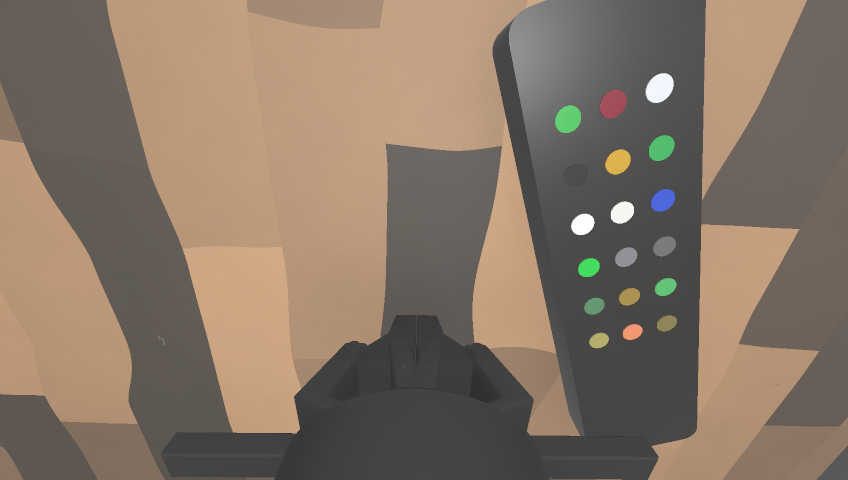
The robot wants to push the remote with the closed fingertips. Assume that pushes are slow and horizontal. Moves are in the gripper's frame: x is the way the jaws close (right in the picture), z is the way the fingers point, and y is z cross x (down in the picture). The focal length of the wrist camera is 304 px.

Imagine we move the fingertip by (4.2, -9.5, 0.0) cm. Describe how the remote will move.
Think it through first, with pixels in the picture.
The push goes from (416, 331) to (570, 63).
In the picture, it goes mostly up.
The center of mass is at (612, 273).
The push's line passes left of the center of mass.
Pushing up, left of the center of mass, turns it clockwise.
Answer: It slides, and turns clockwise by about 15° (seen from above).

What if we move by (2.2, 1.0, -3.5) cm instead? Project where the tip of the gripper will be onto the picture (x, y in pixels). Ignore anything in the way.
(484, 434)
